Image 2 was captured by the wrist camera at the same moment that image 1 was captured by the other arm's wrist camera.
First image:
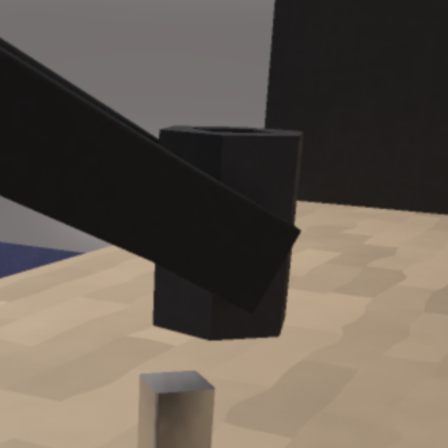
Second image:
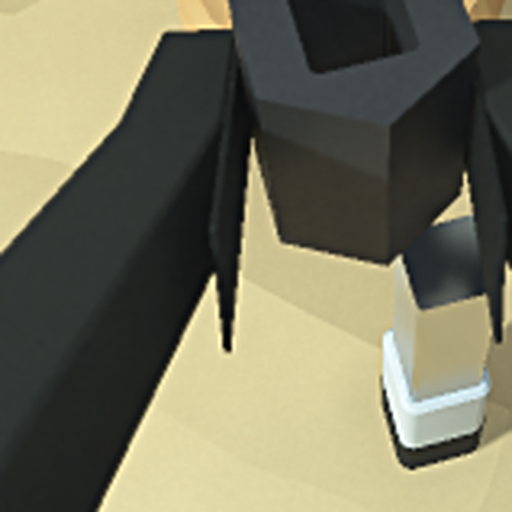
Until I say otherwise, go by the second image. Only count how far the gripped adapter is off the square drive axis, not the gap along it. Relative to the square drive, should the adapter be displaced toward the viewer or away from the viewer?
Toward the viewer
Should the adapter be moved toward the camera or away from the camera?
toward the camera
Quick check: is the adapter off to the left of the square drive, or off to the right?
It's off to the left.
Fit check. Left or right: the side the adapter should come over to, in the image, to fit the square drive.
Right
